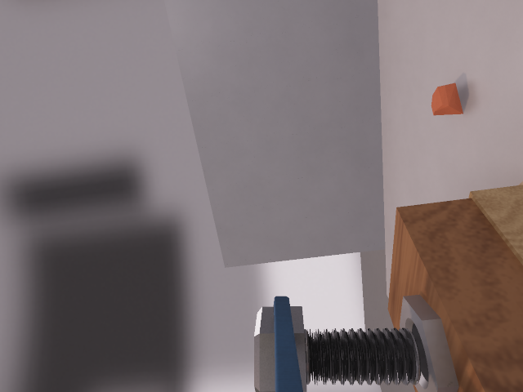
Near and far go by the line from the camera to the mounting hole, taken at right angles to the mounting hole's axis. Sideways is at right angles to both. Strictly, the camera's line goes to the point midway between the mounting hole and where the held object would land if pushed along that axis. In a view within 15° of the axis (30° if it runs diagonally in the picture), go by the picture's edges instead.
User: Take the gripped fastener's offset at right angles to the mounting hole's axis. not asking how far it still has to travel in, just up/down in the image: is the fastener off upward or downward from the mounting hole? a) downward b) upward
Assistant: a
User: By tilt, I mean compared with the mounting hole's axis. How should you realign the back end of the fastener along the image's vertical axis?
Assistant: Tilt it down
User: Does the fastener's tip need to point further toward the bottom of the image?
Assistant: No
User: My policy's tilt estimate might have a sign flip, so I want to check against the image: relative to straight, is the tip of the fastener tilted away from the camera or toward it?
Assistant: The tip is tilted away from the camera.
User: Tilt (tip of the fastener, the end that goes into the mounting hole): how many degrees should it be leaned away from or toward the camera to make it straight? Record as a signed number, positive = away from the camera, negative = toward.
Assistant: -3.4°
